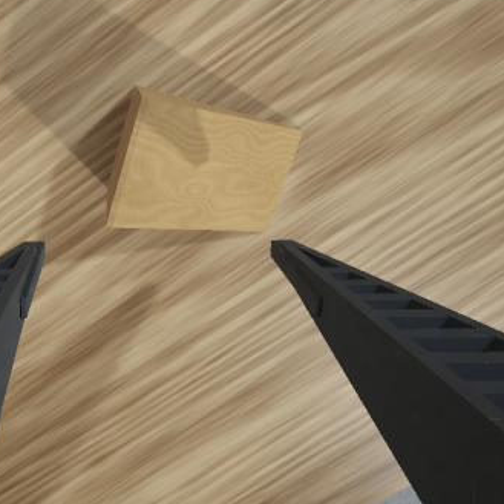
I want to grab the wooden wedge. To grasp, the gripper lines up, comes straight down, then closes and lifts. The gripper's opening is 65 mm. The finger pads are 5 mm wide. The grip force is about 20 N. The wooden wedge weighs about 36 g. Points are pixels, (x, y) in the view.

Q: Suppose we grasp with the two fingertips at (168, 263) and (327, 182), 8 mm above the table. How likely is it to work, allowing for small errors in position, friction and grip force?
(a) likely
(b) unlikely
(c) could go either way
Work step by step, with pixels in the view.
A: Way in: clear.
The fingers overlap it by 5 mm from their tips.
They meet a corner or a slope.
That's too steep for friction to hold.
Answer: b
